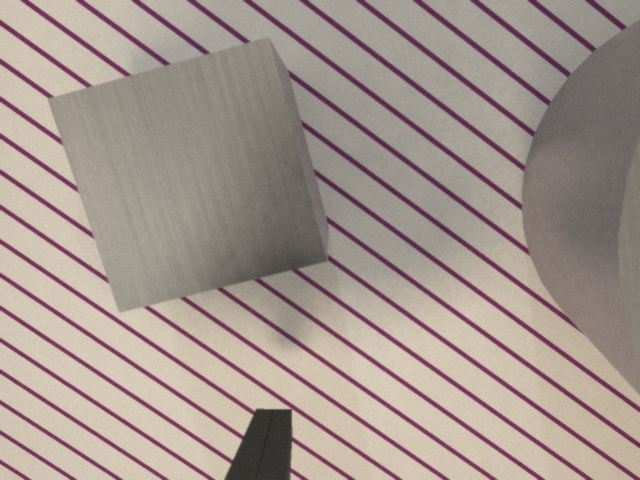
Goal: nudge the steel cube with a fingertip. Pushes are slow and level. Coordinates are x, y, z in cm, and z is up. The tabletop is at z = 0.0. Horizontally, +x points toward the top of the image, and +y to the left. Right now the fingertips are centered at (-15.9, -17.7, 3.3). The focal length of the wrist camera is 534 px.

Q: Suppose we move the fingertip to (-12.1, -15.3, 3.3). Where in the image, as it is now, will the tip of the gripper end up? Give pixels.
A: (166, 265)

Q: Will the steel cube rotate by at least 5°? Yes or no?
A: Yes

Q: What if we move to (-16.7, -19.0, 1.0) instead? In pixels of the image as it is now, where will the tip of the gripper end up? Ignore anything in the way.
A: (326, 405)
